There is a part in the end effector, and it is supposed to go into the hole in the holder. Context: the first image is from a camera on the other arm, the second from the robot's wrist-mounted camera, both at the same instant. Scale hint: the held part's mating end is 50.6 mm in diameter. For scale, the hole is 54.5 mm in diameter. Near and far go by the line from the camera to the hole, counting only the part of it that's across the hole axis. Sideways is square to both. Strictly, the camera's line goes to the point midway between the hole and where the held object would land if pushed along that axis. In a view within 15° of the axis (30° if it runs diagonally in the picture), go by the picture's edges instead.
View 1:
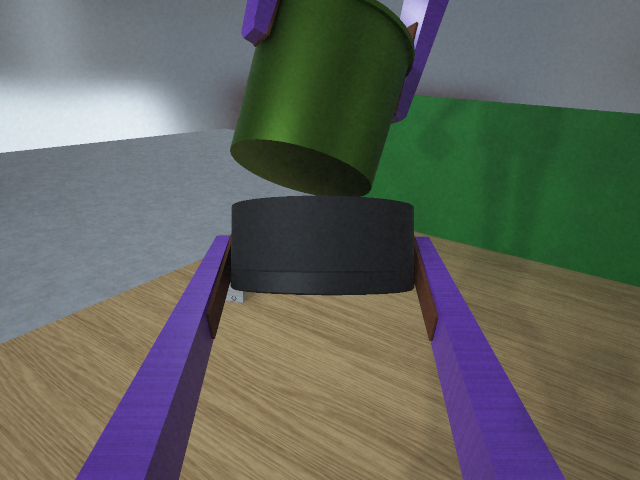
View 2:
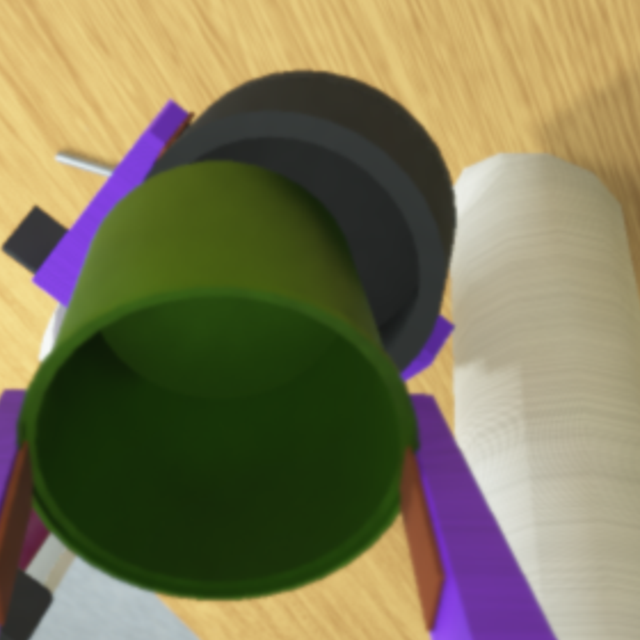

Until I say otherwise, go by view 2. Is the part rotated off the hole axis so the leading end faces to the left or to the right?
left
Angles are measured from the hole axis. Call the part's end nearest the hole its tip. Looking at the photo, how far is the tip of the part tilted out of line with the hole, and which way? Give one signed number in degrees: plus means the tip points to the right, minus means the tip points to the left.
-15°
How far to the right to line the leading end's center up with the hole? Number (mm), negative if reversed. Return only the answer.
+8
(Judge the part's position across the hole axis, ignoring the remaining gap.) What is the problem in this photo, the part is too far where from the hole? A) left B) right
A
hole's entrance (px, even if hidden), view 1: (322, 208)
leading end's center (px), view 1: (300, 172)
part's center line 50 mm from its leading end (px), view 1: (335, 46)
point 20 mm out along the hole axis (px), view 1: (323, 153)
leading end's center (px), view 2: (219, 290)
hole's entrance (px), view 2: (278, 274)
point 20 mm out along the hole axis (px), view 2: (253, 322)
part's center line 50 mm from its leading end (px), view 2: (216, 460)
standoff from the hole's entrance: 12 mm
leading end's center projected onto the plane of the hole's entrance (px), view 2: (236, 262)
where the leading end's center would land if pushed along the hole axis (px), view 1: (300, 207)
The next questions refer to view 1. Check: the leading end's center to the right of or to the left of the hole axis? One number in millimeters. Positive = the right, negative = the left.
-8
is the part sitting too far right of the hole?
no
